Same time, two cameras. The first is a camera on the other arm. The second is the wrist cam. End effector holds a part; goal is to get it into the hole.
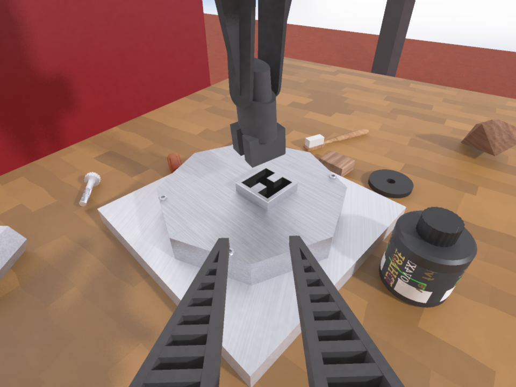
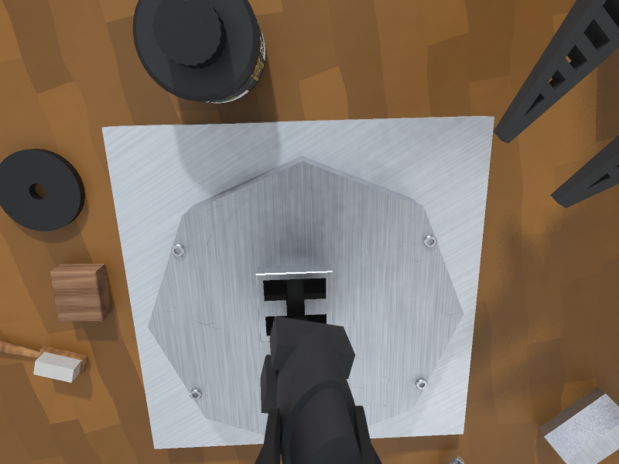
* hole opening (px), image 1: (266, 182)
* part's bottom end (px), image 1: (259, 152)
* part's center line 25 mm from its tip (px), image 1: (256, 122)
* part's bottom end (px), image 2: (301, 350)
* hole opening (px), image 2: (295, 307)
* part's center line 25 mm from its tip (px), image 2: (309, 389)
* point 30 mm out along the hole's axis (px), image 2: (295, 342)
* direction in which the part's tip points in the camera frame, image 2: [-0.13, -0.28, 0.95]
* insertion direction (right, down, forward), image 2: [-0.04, -0.28, 0.96]
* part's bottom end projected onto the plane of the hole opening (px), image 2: (300, 320)
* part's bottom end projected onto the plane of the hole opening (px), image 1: (259, 180)
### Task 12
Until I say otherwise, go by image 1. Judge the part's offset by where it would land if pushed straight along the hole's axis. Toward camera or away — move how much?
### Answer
3.1 mm toward the camera.
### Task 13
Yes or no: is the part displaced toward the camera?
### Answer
No
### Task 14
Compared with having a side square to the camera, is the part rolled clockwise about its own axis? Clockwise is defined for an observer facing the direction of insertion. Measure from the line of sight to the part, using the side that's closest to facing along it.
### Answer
no
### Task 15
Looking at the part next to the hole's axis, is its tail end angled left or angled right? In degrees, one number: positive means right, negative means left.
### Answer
-4
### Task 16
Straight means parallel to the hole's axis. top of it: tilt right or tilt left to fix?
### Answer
right
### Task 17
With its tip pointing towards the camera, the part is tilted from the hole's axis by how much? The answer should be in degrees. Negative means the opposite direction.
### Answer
-4
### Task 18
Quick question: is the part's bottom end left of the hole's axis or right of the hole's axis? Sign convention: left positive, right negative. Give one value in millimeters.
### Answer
+6.1
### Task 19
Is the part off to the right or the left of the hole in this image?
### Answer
The left
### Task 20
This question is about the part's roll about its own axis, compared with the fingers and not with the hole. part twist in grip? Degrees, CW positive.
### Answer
+15°
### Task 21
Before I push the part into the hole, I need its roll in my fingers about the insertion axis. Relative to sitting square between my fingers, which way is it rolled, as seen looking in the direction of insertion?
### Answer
Clockwise
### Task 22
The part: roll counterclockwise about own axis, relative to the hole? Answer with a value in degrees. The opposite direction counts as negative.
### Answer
-15
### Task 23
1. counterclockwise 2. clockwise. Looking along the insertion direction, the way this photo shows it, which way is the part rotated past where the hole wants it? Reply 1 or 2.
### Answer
2
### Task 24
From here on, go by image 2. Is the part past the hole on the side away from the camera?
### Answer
Yes
